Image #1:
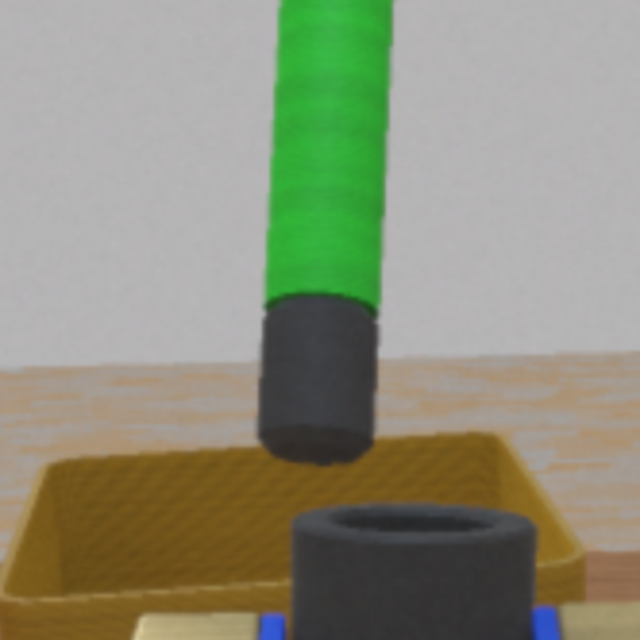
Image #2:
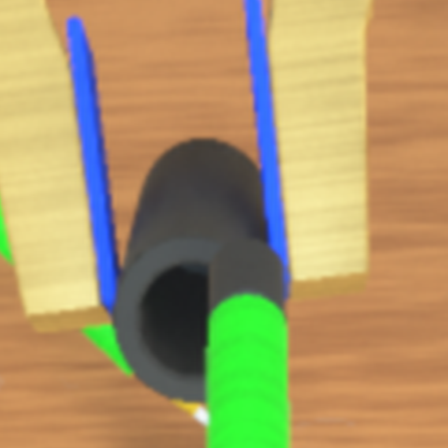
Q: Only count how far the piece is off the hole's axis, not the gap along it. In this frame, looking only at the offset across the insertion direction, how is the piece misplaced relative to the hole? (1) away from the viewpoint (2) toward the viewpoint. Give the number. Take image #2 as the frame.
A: 2
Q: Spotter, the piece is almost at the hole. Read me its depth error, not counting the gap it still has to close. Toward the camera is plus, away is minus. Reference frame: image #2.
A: +8.2 mm
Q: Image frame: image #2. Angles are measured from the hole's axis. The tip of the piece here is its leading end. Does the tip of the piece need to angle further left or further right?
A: Further right
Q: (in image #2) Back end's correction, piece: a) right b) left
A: b
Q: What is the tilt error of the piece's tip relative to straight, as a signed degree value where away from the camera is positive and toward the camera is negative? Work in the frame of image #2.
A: -20°
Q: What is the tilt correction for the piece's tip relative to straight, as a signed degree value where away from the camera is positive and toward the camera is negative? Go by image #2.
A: +20°
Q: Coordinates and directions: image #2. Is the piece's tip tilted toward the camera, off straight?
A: Yes.
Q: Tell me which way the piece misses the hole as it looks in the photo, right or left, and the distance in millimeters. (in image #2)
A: Right, 5.8 millimeters
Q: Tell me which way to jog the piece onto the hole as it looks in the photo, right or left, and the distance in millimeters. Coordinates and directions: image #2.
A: Left, 5.8 millimeters
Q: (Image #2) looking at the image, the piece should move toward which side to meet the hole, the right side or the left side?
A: the left side
